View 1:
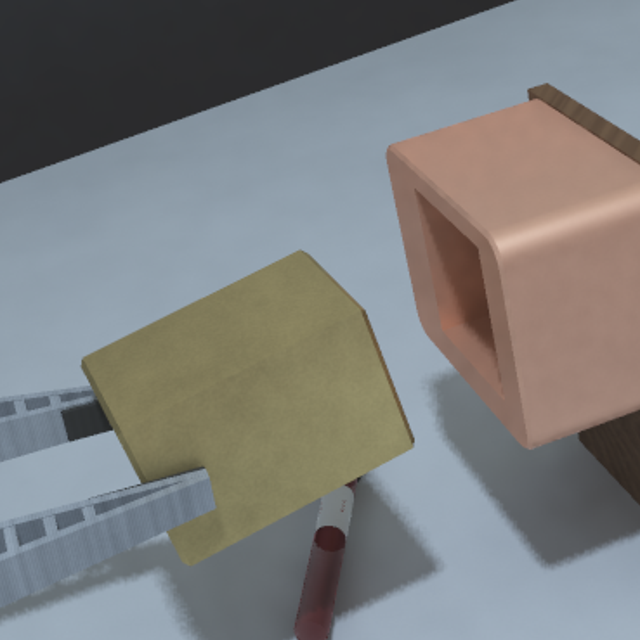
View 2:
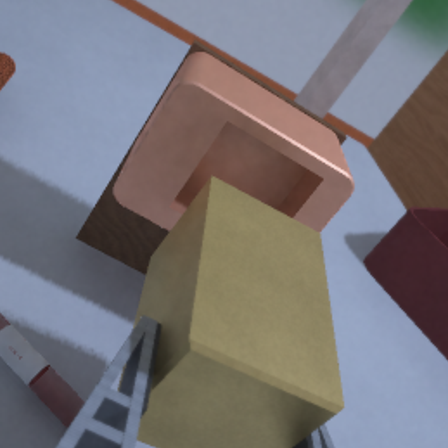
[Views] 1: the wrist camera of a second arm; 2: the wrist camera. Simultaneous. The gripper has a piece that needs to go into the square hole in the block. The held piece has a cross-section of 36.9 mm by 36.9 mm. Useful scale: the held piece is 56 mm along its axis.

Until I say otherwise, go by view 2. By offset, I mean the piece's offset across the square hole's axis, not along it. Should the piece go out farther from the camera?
No
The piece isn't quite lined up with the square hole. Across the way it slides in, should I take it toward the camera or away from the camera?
toward
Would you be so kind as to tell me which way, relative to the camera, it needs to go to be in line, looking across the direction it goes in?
Toward the camera
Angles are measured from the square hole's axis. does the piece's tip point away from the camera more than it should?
no
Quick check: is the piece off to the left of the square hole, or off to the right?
It's off to the left.
